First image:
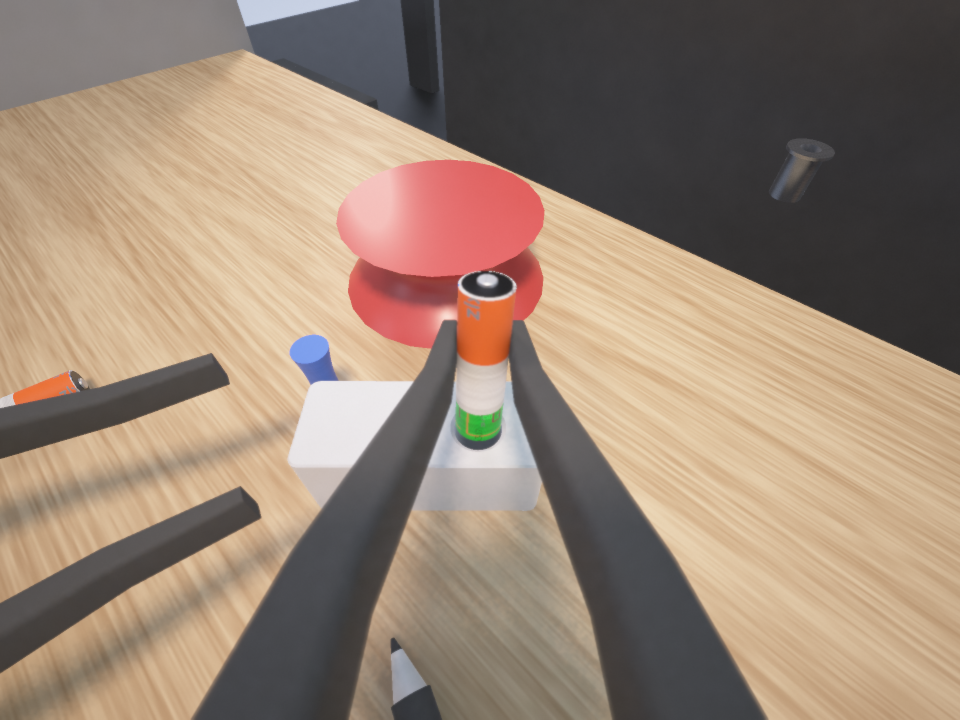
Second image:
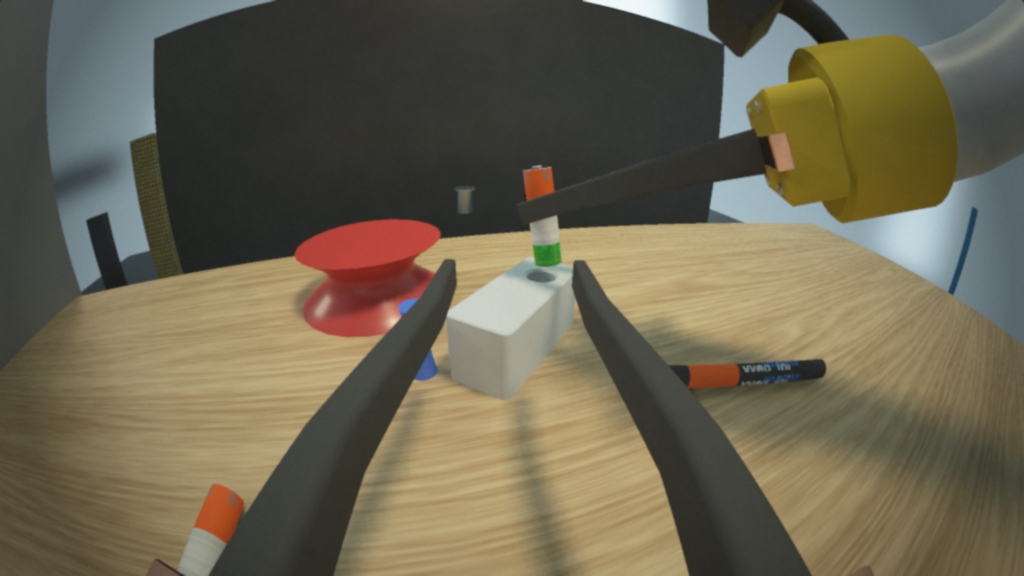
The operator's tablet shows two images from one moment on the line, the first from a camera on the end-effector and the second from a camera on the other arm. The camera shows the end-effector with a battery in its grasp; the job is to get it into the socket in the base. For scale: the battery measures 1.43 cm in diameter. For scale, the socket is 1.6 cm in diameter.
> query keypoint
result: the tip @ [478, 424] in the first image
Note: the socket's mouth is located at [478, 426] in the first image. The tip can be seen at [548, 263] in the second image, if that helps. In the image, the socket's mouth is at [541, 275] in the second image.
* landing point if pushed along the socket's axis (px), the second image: [547, 276]
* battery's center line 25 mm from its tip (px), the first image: [482, 362]

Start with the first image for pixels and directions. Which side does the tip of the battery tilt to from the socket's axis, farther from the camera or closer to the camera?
closer

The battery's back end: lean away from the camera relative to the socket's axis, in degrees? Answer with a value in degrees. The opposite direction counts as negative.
11
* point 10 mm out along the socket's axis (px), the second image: [542, 257]
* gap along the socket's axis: 7.6 mm
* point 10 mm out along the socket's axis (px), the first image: [478, 410]

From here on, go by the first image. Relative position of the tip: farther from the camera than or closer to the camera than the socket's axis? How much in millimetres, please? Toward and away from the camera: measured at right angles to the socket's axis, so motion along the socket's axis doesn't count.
3.7 mm closer

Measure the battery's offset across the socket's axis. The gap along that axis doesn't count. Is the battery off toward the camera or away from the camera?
toward the camera

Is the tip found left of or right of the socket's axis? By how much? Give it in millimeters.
0.0 mm
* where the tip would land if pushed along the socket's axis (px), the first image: [478, 436]
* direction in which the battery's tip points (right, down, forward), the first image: [-0.05, 0.78, 0.63]

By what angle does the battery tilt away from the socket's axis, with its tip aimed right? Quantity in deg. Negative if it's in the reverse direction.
-3

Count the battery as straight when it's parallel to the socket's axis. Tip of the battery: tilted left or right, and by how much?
Left by 3°
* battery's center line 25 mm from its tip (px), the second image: [543, 216]

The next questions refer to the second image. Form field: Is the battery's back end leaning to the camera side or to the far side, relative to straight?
The back end leans 7° to the far side.
